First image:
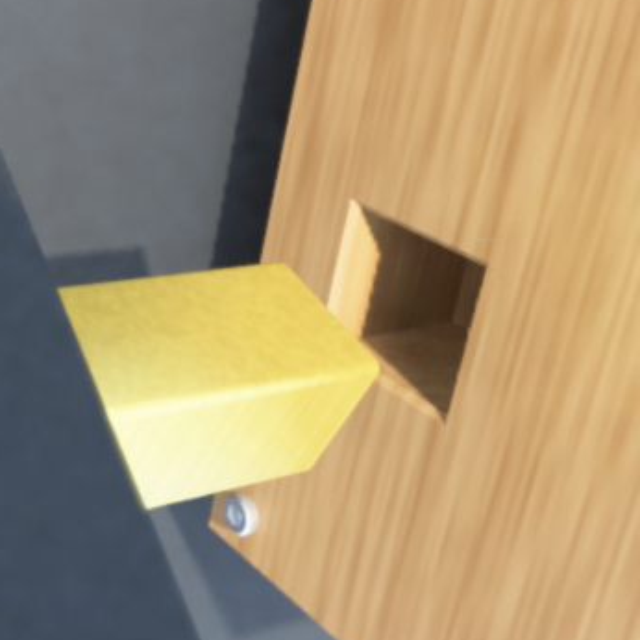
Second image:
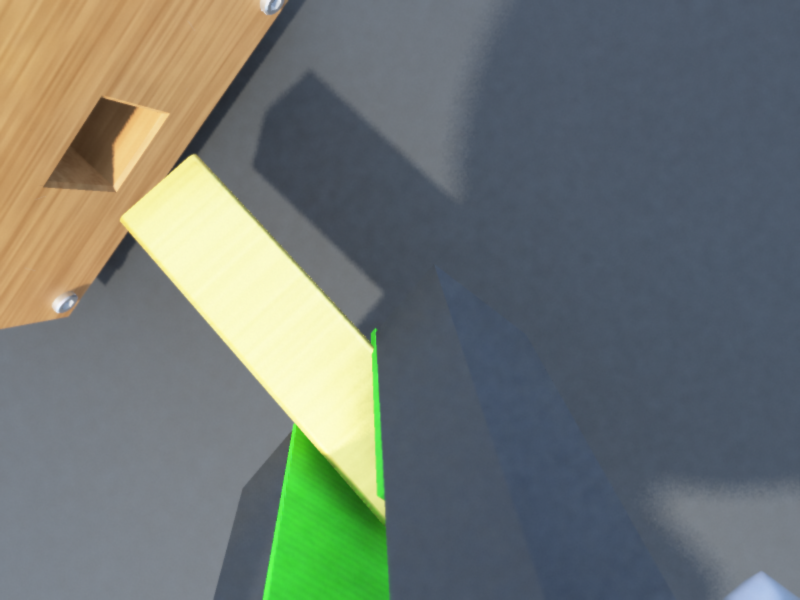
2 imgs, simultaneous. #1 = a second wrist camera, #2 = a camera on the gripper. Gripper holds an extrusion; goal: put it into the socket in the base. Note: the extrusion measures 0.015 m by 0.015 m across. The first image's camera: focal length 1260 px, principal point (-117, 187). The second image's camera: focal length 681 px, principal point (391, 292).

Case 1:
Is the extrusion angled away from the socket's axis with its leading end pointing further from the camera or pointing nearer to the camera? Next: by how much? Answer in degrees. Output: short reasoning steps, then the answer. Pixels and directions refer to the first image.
If it were straight, the extrusion would be seen about 48° from end-on
It's seen about 43° from end-on
Its rear end leans 48 - 43 = 5° nearer to the camera, so its leading end points further from the camera
Answer: Further, 5°
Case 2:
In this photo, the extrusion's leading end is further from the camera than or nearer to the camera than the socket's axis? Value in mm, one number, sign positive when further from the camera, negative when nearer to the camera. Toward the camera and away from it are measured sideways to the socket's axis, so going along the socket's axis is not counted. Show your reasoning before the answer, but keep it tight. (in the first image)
The first image: leading end at (291, 365), socket at (396, 308)
The second image: leading end at (176, 202), socket at (109, 148)
Let g be the gap along the axis, d the offset away from the first image's camera, and s the offset downward in the first image
s ≈ 3.9 mm
In the first image it looks 10.5 mm out along the axis: 0.69 g + 0.72 d - 0.01 s = 10.5
In the second image it looks -0.9 mm across the axis (down is positive): -0.82 d - 0.58 s = -0.9
Solving: g = 17.0 mm, d = -1.7 mm
Answer: -1.7
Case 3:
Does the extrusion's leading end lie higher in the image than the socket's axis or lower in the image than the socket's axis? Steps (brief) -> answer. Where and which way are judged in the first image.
Leading end at (291, 365), socket at (396, 308)
Gap along the axis ≈ 16.9 mm
Pushed straight in, it lands at (417, 343)
Its miss has a component of 38.1 px toward the bottom of the picture
Scale that way ≈ 9.8 px/mm
Offset = 38.1 / 9.8 = 3.9 mm
Answer: Lower
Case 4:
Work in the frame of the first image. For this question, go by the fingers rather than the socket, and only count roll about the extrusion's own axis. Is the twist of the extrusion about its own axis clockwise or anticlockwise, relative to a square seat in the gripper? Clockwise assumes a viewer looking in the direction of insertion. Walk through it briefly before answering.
Across its leading end, its midline runs from (244, 312) to (342, 423)
Square in the fingers, that would run from (236, 332) to (352, 401)
So it's rolled about 19° clockwise
Answer: Clockwise
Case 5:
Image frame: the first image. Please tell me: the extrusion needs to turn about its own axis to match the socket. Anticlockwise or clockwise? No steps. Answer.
Anticlockwise
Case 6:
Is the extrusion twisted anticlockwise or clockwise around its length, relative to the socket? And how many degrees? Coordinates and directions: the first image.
Clockwise, 19°
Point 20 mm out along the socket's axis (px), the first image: (247, 332)
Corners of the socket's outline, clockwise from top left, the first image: (355, 207), (479, 267), (440, 415), (325, 343)
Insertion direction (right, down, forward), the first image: [0.90, -0.08, 0.42]
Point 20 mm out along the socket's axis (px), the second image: (193, 226)
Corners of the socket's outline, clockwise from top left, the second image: (102, 99), (165, 116), (115, 188), (48, 183)
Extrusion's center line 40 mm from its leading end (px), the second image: (343, 388)
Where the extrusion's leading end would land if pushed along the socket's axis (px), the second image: (103, 134)
